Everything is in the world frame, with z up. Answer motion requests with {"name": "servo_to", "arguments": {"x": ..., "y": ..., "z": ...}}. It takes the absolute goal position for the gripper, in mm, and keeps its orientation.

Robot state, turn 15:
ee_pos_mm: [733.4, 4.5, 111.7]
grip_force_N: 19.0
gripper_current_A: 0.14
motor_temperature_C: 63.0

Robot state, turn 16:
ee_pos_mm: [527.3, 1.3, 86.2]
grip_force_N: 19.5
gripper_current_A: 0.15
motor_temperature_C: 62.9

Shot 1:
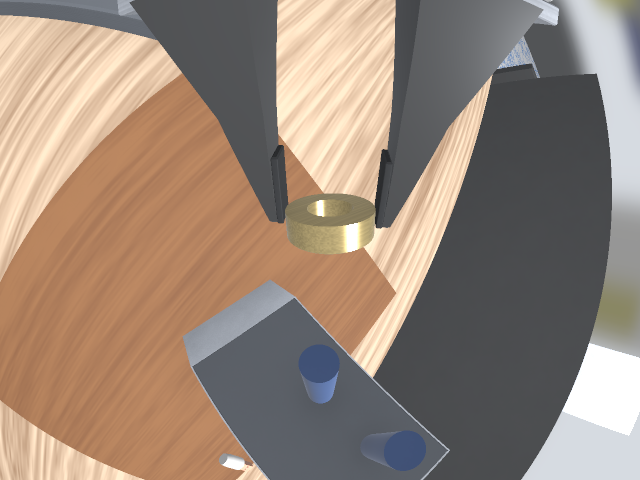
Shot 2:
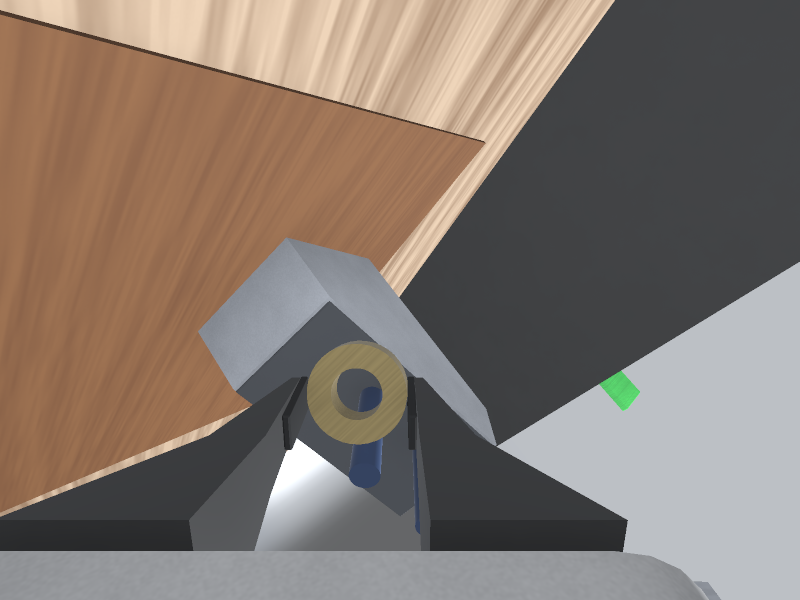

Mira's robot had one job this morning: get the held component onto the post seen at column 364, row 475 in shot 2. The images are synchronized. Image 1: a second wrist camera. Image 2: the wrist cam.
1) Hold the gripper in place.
{"name": "servo_to", "arguments": {"x": 527.3, "y": 1.3, "z": 86.2}}

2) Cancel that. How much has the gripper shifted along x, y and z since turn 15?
[-206.1, -3.2, -25.5]
